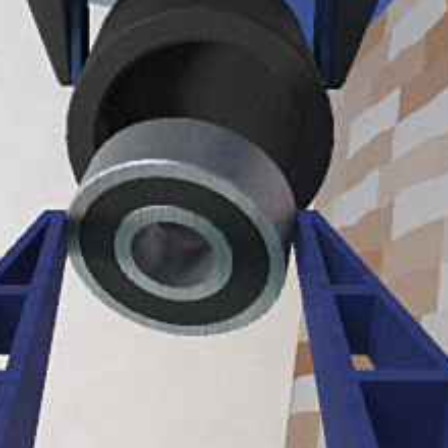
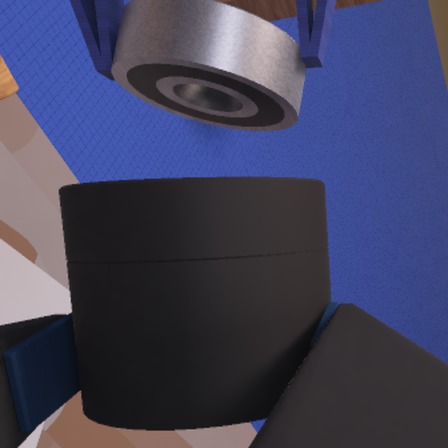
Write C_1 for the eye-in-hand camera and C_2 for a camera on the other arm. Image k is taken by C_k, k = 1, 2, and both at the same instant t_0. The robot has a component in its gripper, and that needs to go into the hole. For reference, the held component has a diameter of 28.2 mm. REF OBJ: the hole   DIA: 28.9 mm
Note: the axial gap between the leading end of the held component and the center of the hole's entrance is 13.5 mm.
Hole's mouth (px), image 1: (199, 141)
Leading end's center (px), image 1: (188, 209)
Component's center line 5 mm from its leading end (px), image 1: (180, 233)
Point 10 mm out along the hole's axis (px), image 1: (199, 169)
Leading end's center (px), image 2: (208, 98)
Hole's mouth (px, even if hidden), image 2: (198, 185)
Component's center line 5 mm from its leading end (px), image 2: (213, 67)
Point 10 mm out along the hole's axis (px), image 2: (192, 117)
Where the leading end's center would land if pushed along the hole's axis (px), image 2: (214, 185)
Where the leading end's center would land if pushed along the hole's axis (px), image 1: (190, 168)
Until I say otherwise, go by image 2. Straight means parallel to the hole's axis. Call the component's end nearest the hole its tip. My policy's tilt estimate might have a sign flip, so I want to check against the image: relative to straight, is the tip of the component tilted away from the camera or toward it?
The tip is tilted toward the camera.
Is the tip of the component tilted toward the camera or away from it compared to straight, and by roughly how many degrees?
Toward the camera, 9°
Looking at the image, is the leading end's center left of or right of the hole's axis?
Right
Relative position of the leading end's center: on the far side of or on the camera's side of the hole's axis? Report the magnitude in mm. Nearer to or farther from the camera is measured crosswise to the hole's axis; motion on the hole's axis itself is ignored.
Far side, 4 mm
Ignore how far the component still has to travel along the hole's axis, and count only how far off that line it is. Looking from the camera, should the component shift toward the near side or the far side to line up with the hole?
Near side
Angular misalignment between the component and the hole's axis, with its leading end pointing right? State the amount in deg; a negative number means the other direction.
-14
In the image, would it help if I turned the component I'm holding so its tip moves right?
Yes
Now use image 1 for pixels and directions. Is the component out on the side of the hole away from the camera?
Yes
